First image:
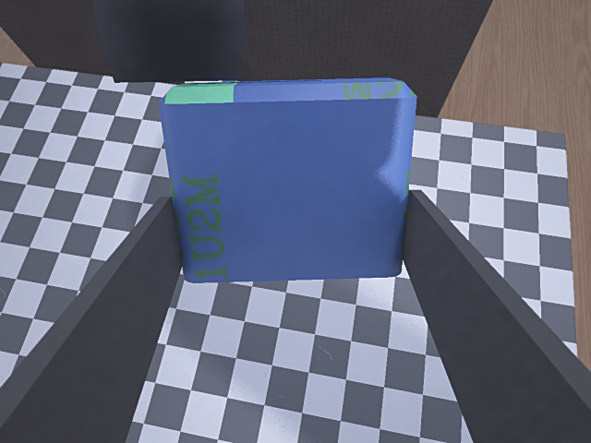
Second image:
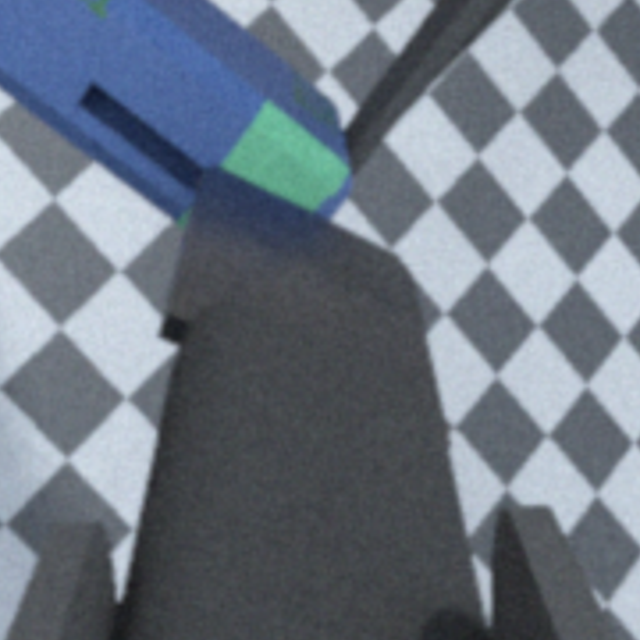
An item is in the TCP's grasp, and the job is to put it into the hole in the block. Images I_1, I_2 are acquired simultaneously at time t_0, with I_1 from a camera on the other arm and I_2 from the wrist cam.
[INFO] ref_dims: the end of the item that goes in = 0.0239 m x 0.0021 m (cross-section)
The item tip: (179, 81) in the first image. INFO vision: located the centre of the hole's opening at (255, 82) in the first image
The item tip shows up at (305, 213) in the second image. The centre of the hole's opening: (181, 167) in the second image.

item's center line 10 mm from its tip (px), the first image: (172, 18)
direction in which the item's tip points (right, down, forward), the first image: [0.00, 0.93, 0.38]
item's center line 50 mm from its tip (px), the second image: (306, 366)
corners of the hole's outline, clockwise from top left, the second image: (92, 80), (281, 228), (265, 249), (76, 103)
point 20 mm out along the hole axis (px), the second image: (170, 215)
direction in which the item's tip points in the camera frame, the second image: [-0.01, -0.48, 0.88]
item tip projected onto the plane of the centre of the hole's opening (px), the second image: (305, 211)
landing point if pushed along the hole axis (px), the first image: (180, 85)

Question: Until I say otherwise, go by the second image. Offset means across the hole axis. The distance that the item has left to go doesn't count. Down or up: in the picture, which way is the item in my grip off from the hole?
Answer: down

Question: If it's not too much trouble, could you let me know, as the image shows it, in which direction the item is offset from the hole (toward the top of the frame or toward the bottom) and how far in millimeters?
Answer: Toward the bottom of the frame, 4.8 mm

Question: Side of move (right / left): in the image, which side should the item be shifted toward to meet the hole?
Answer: Left

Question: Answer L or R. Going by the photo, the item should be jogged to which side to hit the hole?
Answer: L

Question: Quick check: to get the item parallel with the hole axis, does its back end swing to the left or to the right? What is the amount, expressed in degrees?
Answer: right, 1°

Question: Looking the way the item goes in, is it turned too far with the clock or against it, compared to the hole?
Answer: Against it

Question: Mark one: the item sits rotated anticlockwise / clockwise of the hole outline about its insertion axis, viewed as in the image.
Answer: anticlockwise

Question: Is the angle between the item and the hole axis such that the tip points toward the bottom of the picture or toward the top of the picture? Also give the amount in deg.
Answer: down, 1°

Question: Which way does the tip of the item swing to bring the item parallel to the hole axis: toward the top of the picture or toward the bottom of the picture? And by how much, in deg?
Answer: up, 1°
